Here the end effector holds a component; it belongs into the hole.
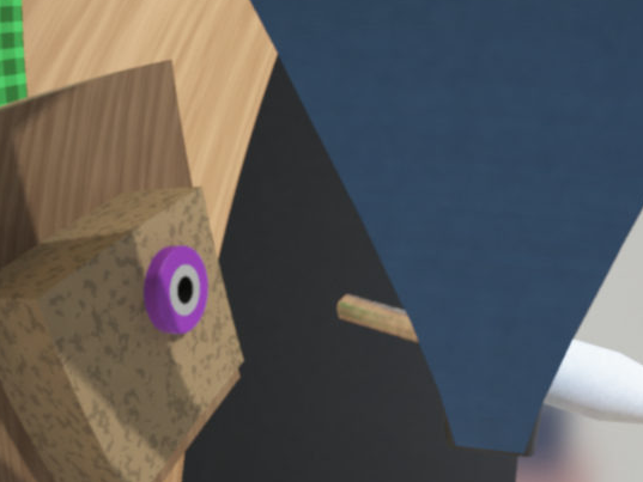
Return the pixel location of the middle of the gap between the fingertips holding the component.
(500, 381)

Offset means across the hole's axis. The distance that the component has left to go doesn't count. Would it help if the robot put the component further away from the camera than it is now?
No

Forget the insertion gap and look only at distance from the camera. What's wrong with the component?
Too far from the camera.

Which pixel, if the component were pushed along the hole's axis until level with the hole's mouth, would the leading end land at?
(190, 298)

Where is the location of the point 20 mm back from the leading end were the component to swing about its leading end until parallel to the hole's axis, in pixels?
(475, 313)

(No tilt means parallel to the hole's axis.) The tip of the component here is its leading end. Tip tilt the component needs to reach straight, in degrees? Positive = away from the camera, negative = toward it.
-11°

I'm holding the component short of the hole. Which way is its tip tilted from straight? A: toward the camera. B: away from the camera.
B

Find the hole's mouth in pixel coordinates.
(185, 290)

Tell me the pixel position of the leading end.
(342, 306)

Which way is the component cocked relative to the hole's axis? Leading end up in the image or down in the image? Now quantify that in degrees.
12 degrees up

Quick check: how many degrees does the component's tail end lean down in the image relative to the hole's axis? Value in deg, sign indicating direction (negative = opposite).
12

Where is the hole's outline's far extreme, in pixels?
(193, 290)

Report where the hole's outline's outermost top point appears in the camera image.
(185, 275)
